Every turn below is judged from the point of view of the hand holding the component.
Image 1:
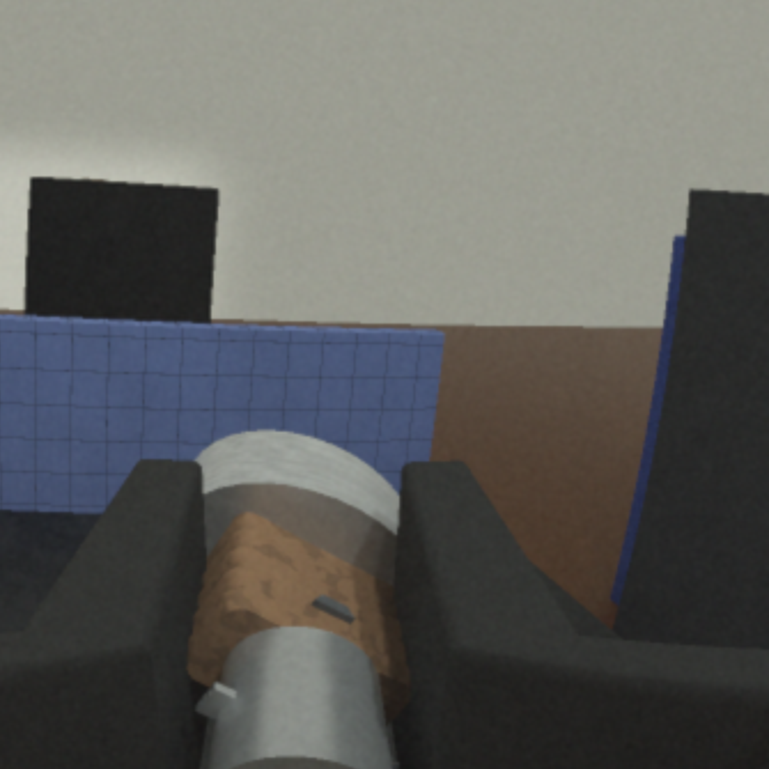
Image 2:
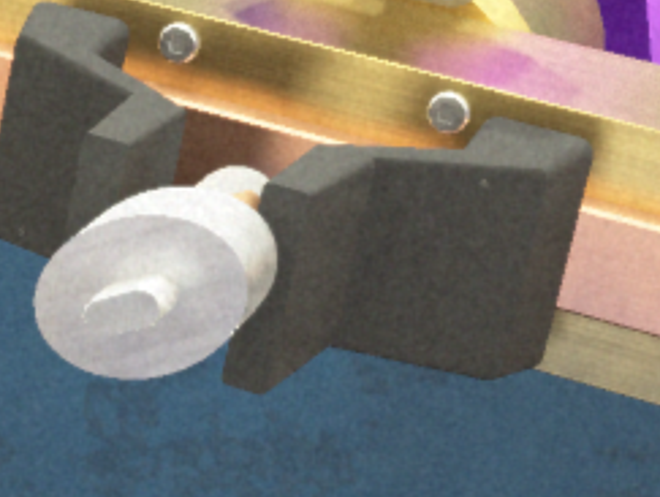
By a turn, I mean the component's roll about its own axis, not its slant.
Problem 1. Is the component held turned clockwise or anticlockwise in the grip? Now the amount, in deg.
clockwise, 32°
